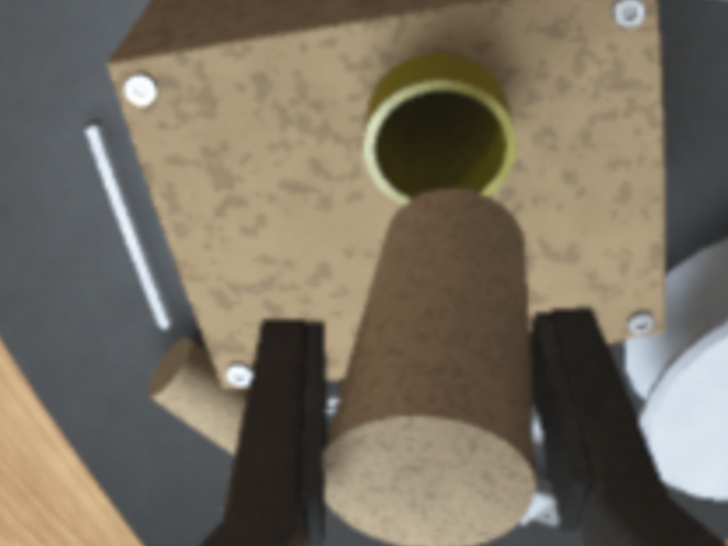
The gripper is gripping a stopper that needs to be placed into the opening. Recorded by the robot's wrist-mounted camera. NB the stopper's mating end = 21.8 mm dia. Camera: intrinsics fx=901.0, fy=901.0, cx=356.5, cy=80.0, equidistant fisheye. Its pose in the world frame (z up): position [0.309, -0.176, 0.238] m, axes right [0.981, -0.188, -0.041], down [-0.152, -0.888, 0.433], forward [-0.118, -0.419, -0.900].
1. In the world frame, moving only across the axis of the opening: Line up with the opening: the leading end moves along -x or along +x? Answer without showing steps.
-x
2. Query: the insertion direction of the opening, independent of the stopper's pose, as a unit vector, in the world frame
[0.00, 0.00, -1.00]
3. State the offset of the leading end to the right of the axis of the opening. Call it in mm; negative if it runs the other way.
1.0
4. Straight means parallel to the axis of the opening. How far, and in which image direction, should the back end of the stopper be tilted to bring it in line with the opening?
6.6° to the right
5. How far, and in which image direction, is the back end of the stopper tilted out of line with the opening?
6.6° to the left
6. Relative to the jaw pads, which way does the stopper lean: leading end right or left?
Right
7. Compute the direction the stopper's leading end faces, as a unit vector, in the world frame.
[0.11, -0.01, -0.99]
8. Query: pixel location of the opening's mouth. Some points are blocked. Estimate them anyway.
(440, 149)
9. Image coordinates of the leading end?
(454, 247)
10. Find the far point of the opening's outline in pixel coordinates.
(445, 205)
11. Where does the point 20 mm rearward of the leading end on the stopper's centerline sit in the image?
(444, 341)
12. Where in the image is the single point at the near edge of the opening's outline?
(435, 89)
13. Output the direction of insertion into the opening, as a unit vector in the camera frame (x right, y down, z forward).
[0.04, -0.43, 0.90]
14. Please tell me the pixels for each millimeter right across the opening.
5.9
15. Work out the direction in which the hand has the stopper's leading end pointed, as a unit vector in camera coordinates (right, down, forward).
[0.15, -0.44, 0.89]
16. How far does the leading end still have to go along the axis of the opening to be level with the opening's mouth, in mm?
27.1 mm
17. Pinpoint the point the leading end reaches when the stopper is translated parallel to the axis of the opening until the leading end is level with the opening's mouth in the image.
(446, 152)
